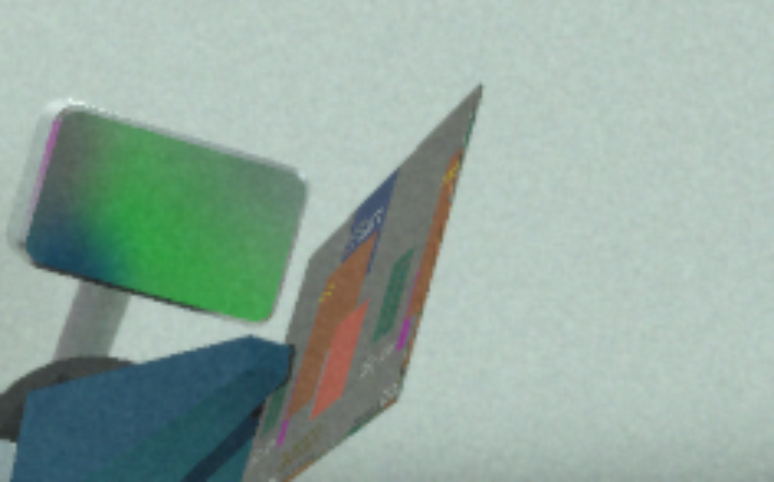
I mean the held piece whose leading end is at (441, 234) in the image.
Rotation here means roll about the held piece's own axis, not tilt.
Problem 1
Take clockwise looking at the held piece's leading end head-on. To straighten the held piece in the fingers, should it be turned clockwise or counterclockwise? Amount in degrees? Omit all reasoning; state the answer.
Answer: counterclockwise, 8°

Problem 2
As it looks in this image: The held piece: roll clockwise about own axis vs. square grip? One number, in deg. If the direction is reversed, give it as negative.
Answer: +8

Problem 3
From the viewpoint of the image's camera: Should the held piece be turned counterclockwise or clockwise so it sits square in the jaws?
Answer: counterclockwise

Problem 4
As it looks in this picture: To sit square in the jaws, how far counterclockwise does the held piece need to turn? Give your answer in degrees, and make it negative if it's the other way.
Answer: +8
